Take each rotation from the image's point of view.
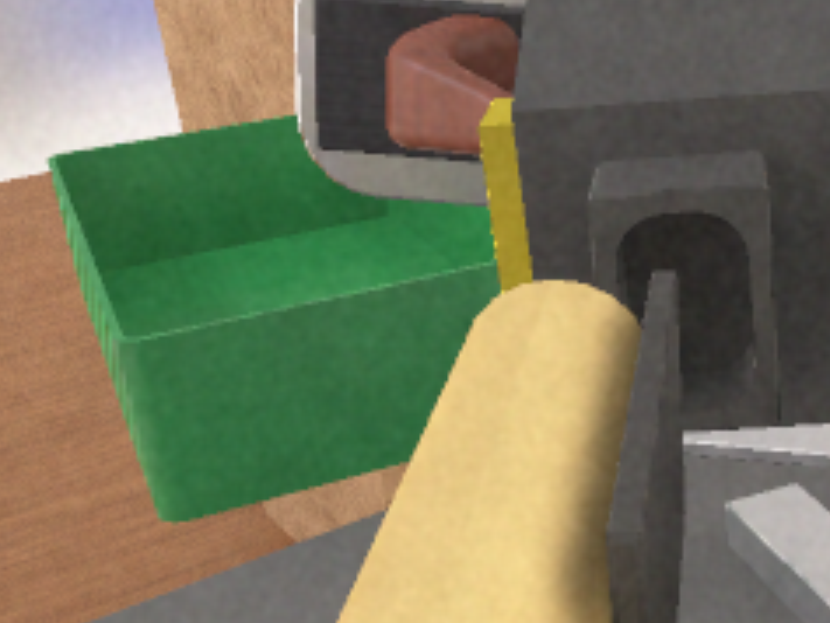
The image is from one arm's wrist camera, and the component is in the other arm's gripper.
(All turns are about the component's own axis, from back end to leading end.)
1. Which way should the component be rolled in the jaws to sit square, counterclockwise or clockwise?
clockwise
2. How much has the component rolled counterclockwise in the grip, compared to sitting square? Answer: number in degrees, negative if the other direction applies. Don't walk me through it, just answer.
9
